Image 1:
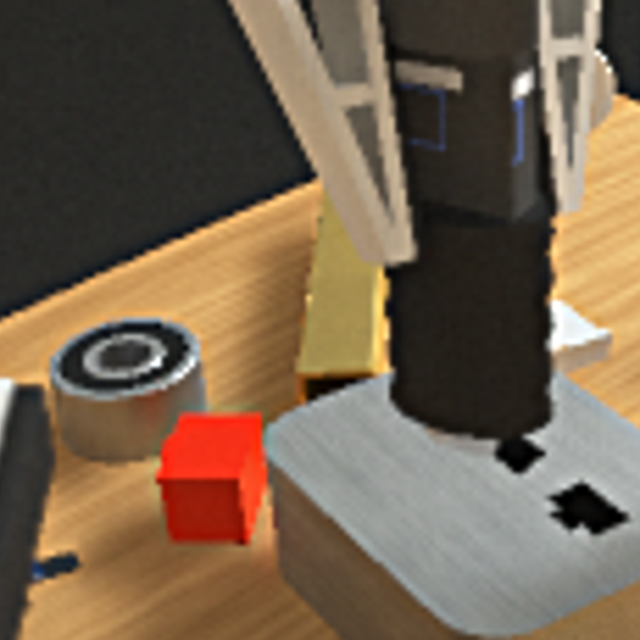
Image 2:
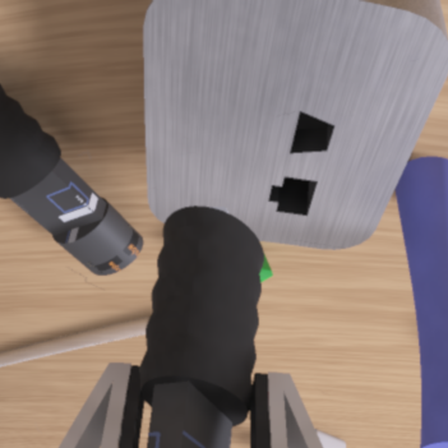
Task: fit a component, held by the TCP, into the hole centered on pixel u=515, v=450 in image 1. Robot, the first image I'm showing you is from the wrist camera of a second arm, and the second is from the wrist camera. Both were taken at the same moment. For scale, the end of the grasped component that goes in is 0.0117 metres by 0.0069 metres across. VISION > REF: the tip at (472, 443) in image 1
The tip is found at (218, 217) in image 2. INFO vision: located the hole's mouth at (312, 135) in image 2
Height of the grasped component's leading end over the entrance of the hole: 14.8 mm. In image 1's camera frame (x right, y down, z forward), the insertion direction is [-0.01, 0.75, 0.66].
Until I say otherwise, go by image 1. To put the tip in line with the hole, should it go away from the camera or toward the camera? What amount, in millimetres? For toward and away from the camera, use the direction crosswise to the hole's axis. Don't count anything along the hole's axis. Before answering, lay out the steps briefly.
Image 1: tip at (472, 443), hole at (515, 450)
Image 2: tip at (218, 217), hole at (312, 135)
Let g be the gap along the axis, d the offset away from image 1's camera, and s the offset to the right in image 1
s ≈ -6.6 mm
In image 1 it looks 1.3 mm out along the axis: 0.82 g + 0.57 d + 0.01 s = 1.3
In image 2 it looks 16.8 mm out along the axis: 0.68 g - 0.53 d + 0.5 s = 16.8
Solving: g = 14.8 mm, d = -18.9 mm
Answer: Away, 18.9 mm
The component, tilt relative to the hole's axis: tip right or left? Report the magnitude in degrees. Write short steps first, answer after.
Tip at (472, 443)
50 mm back along its center line: (463, 129)
If it were straight, that would be at (461, 130)
The difference has a component of 1.7 px right
At about 7.68 px/mm, that's 1.7 / 7.68 = 0.2 mm
Its back end leans asin(0.2 / 50) = 0° that way
Answer: 0 degrees
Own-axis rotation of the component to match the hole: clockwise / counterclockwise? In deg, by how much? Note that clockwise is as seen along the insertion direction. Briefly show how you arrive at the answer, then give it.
Across its tip, its midline runs from (446, 435) to (497, 450)
Matched to the hole, that would run from (455, 429) to (488, 456)
So it's rolled about 26° counterclockwise
Answer: Clockwise, 26 degrees
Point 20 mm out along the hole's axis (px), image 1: (513, 345)
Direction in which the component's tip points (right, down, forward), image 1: [-0.01, 0.75, 0.66]
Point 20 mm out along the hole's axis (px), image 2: (309, 210)
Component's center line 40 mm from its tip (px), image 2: (195, 404)
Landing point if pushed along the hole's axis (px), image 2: (226, 164)
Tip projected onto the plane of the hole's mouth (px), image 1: (475, 522)
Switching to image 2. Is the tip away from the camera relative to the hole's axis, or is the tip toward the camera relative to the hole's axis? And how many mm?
Away, 10.8 mm
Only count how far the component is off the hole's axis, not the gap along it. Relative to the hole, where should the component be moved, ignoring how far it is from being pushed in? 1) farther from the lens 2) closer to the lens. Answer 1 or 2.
2
